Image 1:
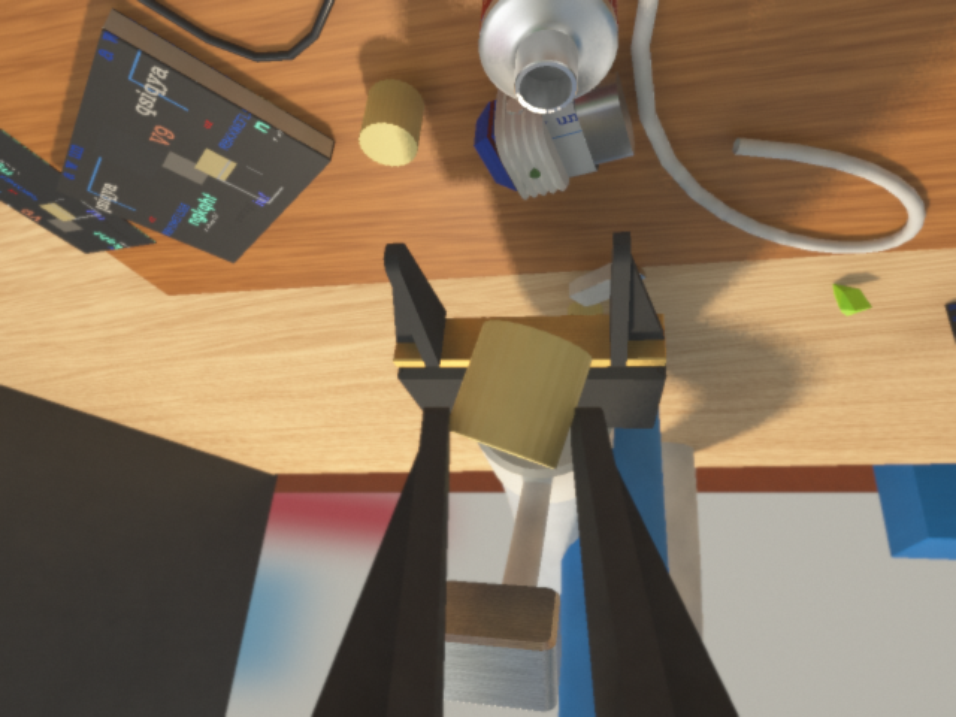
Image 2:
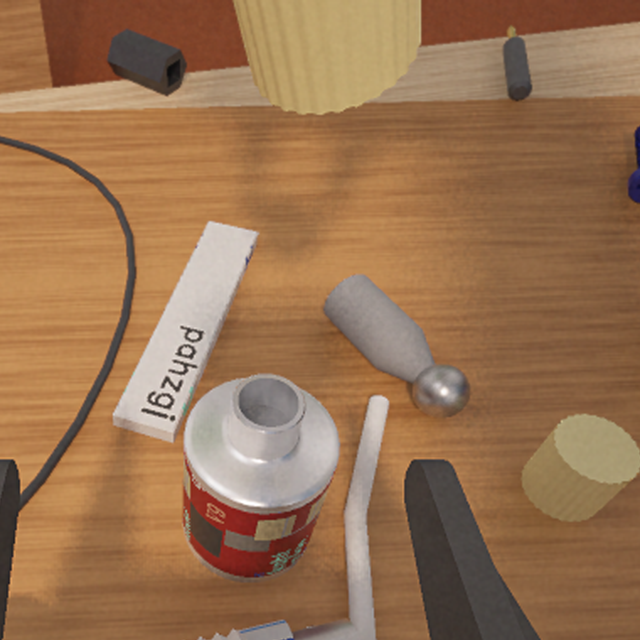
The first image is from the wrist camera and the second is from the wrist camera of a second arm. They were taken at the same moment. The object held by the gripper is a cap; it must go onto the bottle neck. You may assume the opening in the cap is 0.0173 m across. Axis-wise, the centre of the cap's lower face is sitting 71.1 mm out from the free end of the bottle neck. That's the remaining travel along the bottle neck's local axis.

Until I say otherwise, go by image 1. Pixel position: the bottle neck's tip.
(545, 88)
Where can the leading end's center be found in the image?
(537, 342)
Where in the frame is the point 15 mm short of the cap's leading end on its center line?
(511, 417)
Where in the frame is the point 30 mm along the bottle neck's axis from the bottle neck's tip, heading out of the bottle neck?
(541, 185)
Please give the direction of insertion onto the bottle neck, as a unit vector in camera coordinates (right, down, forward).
[0.08, -0.91, 0.40]
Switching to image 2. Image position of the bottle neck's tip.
(268, 401)
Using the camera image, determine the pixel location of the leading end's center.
(333, 51)
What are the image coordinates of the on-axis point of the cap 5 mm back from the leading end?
(329, 17)
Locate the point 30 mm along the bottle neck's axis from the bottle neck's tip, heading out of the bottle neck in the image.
(287, 300)
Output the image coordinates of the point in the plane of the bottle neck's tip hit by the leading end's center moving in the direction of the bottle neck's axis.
(270, 385)
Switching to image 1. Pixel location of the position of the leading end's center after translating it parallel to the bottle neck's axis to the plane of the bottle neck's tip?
(547, 73)
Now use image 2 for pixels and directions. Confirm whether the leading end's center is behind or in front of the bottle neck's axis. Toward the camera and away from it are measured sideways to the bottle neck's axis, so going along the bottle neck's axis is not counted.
behind
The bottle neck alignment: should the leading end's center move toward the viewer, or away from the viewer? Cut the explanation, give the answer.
toward
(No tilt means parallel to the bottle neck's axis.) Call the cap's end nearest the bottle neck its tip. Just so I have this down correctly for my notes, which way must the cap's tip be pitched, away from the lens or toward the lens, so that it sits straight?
Toward
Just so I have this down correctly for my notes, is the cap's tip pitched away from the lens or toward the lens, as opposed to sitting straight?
Away
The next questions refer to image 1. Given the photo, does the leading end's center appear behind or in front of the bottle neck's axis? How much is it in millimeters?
4 mm in front
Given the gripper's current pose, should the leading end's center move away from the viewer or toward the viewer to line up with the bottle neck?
away
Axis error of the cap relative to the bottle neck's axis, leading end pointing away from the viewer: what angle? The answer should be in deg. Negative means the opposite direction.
-13
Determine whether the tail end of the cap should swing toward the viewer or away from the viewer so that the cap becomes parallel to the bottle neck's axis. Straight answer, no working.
toward
